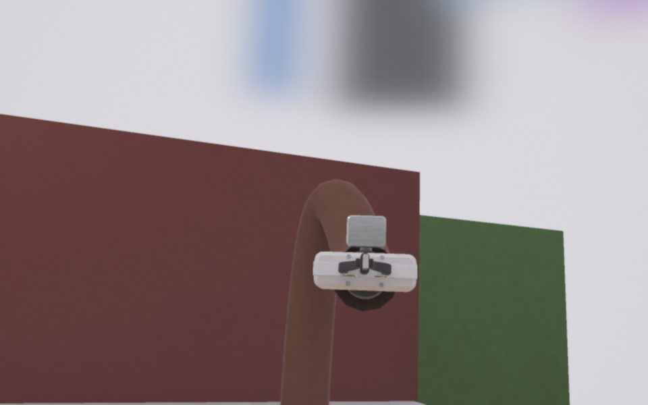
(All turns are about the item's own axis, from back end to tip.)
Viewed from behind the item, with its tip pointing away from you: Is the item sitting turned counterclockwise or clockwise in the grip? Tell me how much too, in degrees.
0°
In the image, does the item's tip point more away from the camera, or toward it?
toward
